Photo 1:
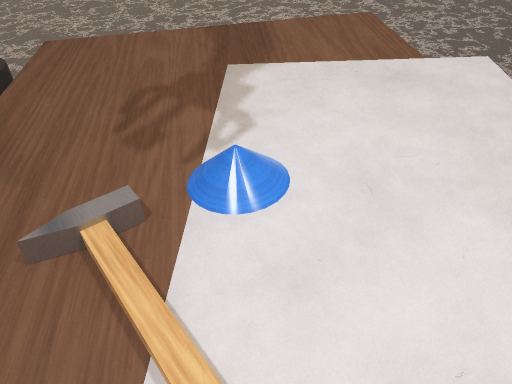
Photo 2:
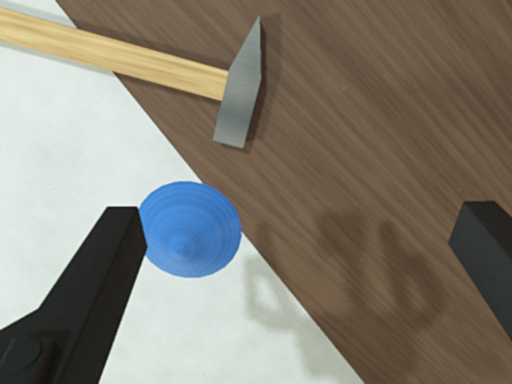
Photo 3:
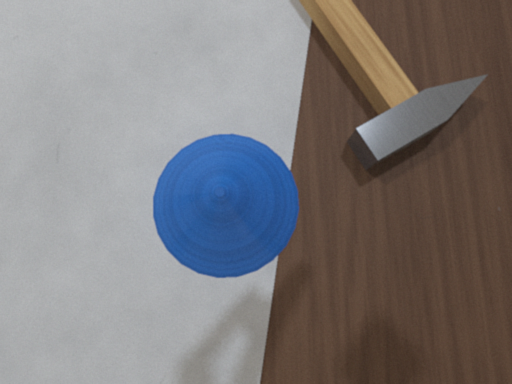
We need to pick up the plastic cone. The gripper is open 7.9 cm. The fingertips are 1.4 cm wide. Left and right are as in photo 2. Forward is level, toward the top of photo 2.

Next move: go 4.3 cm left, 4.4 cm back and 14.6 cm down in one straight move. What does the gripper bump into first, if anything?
Nothing
